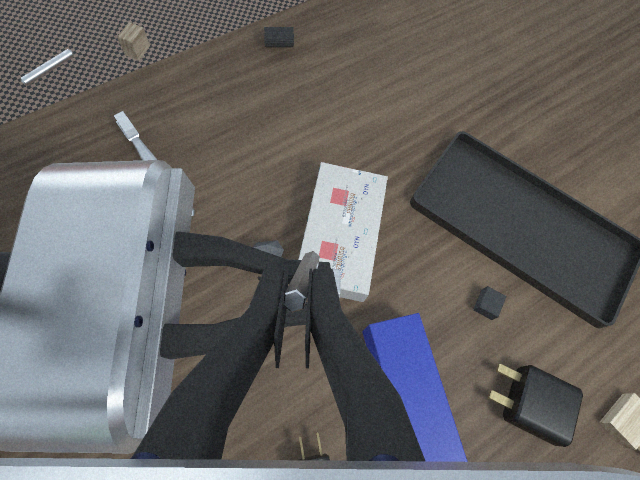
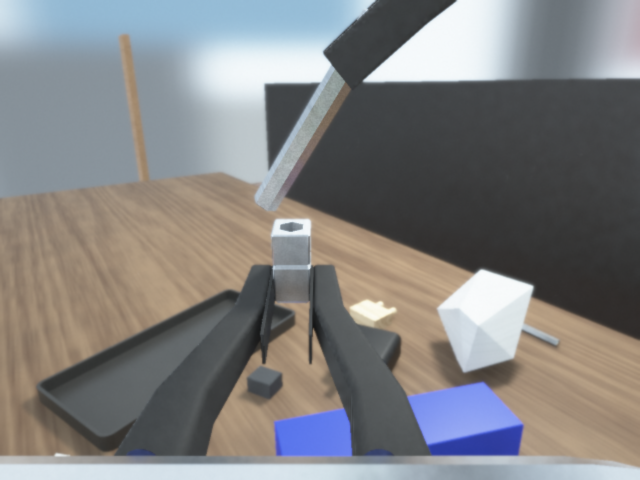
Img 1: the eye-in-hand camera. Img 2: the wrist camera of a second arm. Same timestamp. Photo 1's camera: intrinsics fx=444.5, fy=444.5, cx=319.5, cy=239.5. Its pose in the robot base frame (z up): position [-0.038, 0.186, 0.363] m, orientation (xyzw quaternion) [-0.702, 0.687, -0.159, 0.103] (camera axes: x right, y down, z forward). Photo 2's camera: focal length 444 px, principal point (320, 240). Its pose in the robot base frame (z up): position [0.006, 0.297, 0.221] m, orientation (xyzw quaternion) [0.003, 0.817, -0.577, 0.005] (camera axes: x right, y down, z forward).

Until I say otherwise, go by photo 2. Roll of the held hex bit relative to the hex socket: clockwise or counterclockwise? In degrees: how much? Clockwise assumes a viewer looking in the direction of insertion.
Counterclockwise, 18°
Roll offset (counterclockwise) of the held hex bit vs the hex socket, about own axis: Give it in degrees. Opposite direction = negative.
18
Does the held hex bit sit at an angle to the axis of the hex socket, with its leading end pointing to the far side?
Yes
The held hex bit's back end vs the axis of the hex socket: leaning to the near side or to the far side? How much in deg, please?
Near side, 8°
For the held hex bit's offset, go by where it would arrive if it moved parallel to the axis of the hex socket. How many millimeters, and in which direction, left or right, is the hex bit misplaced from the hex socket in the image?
7.6 mm, left
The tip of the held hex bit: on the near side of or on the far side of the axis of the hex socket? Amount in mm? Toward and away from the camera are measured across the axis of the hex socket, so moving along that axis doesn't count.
Near side, 5.1 mm
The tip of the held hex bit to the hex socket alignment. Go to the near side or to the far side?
Far side
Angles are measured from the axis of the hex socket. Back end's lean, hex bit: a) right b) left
a
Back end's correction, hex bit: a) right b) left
b
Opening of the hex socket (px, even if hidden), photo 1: (325, 281)
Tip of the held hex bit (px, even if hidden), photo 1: (311, 258)
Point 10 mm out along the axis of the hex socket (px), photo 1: (325, 274)
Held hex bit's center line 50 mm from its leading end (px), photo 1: (296, 295)
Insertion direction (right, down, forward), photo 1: [0.01, 0.35, 0.93]
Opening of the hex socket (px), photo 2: (291, 226)
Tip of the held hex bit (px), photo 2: (264, 204)
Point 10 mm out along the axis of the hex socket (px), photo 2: (290, 195)
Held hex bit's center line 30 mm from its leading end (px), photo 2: (319, 112)
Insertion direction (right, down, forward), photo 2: [0.00, 0.91, 0.42]
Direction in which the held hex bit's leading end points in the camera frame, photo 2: [-0.52, 0.75, 0.41]
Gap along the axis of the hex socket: 9.2 mm
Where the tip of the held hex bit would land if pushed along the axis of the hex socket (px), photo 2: (266, 234)
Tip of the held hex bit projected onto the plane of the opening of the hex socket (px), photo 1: (312, 265)
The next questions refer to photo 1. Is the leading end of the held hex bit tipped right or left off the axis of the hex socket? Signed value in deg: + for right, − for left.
5
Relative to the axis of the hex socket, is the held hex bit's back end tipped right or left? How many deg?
Left, 5°
